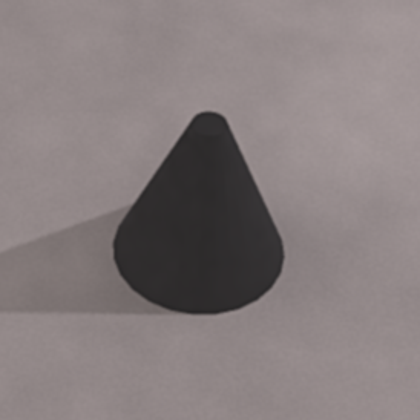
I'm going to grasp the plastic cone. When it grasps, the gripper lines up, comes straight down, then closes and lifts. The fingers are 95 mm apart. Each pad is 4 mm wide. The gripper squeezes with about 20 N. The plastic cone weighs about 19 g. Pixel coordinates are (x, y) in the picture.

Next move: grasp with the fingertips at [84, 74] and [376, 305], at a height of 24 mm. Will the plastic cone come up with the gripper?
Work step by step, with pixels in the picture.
Way in: clear.
The fingers overlap it by 17 mm from their tips.
Width at the pads: 20 mm
Once gripped, the pads press on it about 25° from head-on.
Weight: about 19 g
Center of mass: [201, 213], 2 mm horizontally from the middle of where it's gripped
The pads can hold that.
Answer: Yes.
